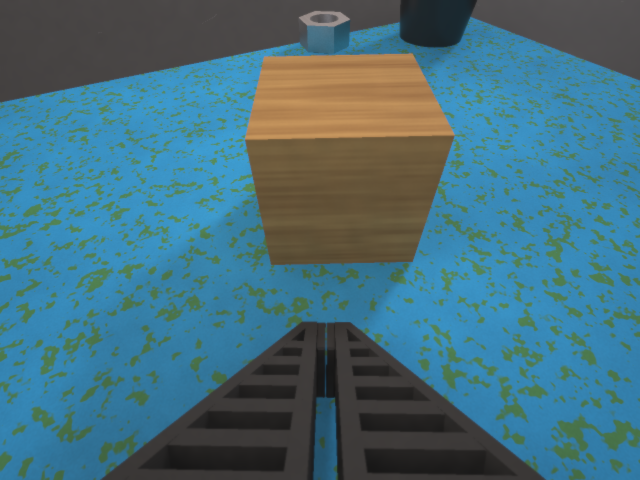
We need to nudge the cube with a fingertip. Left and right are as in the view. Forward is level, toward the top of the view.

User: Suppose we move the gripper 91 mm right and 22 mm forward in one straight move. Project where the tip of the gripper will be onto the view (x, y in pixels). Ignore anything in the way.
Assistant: (586, 282)

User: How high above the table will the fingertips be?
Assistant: 12 mm

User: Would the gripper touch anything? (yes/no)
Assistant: no
